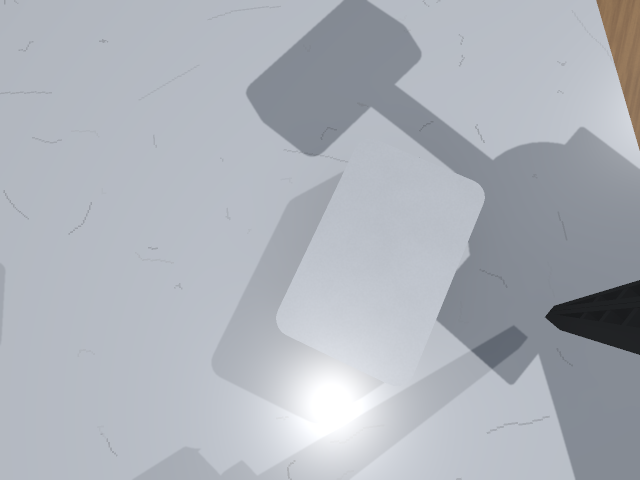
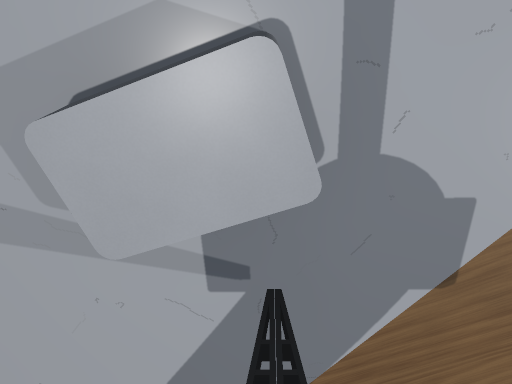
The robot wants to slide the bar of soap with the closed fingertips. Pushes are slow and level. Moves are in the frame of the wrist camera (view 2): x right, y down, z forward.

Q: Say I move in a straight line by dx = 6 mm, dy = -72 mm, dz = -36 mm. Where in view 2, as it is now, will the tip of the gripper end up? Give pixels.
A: [298, 99]

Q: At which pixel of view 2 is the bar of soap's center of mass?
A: [183, 150]

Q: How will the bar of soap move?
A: It slides, and turns counterclockwise by about 35° (seen from above).

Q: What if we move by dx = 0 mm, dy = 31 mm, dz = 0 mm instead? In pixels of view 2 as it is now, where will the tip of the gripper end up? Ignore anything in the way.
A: [274, 371]
